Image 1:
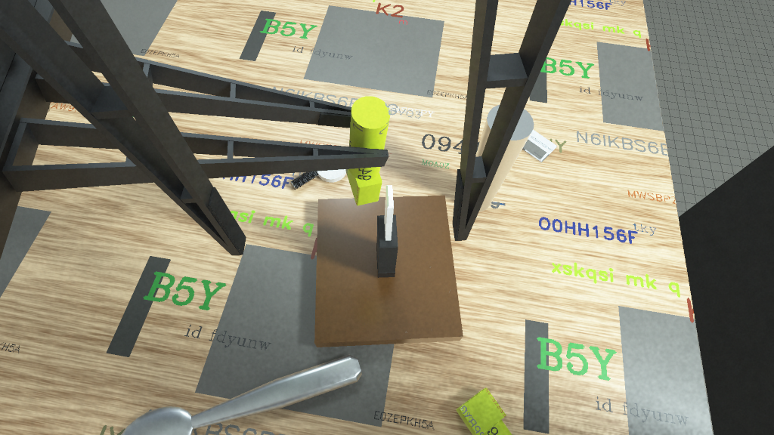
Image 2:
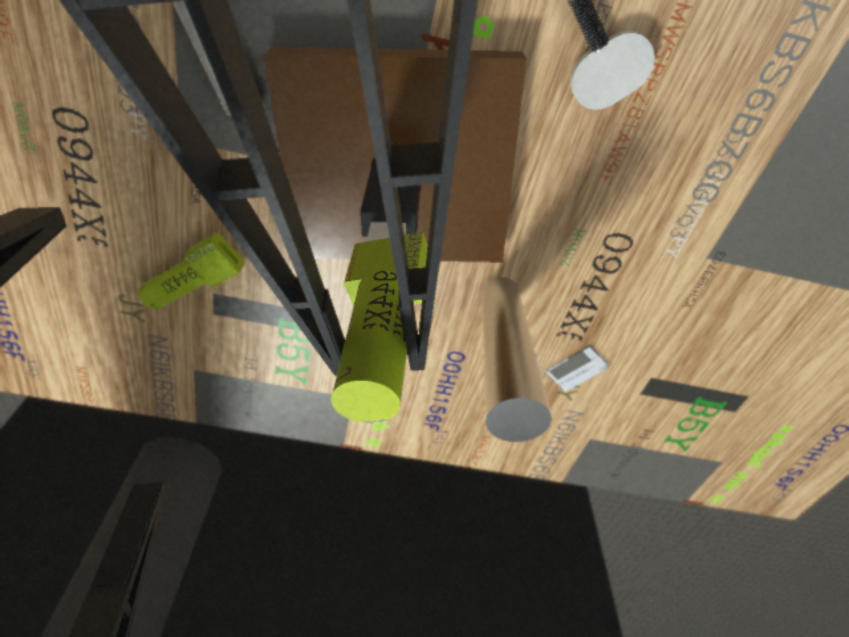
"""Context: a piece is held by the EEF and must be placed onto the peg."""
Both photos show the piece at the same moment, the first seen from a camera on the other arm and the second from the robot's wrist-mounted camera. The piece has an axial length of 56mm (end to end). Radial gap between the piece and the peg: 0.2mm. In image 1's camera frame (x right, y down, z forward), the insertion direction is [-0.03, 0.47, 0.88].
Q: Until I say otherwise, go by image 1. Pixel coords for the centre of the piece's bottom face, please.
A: (361, 185)

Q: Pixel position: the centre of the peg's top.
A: (389, 195)

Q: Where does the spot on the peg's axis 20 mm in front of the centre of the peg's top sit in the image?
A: (391, 172)

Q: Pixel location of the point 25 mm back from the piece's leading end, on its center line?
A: (365, 157)

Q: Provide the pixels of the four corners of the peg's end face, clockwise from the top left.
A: (387, 185), (390, 185), (392, 205), (388, 205)

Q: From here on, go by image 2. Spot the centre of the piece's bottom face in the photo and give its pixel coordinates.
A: (393, 252)

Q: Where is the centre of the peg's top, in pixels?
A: (379, 286)

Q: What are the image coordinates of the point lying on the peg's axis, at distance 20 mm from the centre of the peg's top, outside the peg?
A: (372, 326)

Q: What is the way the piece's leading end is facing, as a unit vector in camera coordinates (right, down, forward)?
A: [0.06, -0.69, 0.72]

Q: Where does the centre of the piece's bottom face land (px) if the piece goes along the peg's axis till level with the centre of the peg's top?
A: (394, 248)

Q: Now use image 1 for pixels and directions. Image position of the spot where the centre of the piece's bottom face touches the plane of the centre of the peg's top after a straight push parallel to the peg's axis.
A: (361, 187)

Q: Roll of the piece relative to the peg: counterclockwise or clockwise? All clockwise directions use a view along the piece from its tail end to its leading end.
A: Counterclockwise

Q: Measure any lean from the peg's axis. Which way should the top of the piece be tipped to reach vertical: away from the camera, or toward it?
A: away

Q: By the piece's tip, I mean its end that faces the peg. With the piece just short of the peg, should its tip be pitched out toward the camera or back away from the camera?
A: Out toward the camera

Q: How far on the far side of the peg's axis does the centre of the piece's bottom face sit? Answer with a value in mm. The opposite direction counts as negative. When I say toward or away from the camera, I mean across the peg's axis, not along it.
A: 4.4

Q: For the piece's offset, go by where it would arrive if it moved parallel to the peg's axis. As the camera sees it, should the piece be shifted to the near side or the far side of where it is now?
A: the near side

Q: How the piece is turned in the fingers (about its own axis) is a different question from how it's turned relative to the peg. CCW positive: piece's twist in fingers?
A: +10°

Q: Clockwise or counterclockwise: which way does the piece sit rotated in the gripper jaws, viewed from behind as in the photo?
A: Counterclockwise

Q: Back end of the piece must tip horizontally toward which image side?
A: Left

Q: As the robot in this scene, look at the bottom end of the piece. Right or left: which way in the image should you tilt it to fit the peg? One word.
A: right

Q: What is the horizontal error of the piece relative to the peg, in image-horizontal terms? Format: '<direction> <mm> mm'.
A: left 13.7 mm
